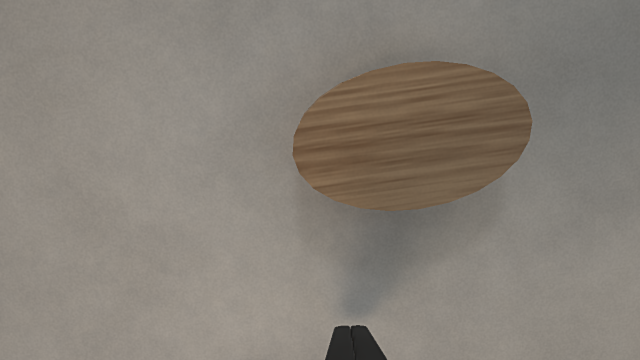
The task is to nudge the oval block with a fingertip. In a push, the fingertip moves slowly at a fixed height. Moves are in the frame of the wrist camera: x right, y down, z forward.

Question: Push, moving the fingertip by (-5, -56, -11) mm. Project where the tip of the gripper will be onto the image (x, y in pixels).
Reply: (332, 134)

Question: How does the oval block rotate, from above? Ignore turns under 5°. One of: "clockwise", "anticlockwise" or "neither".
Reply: clockwise
